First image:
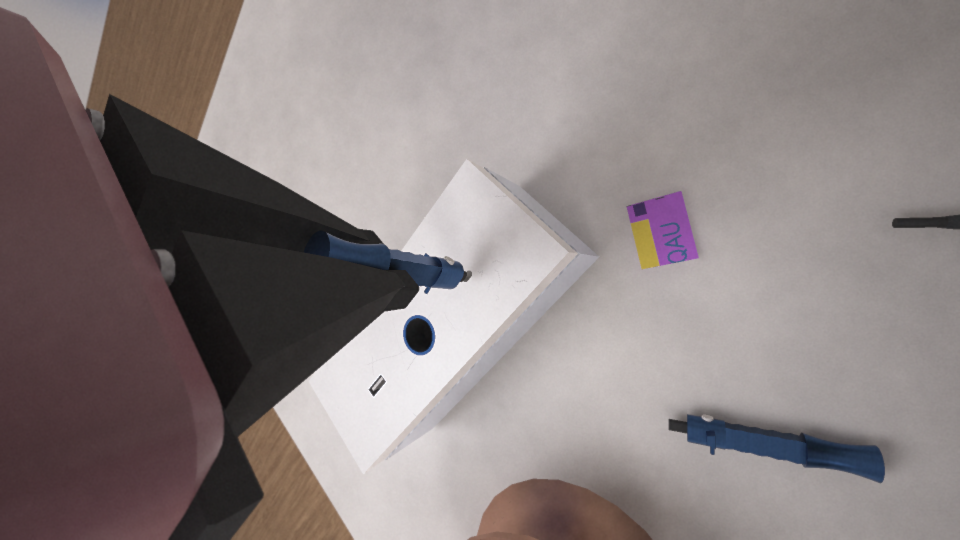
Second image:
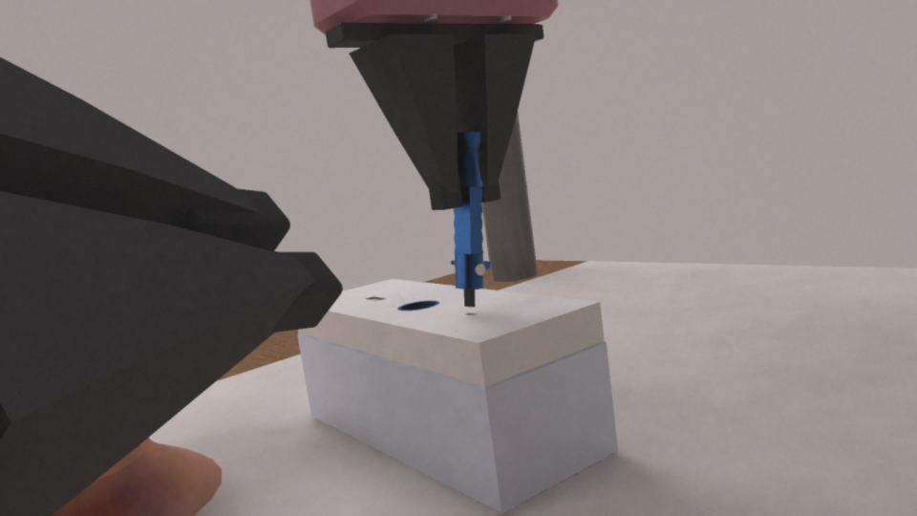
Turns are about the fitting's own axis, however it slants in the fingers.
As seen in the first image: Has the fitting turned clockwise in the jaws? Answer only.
no
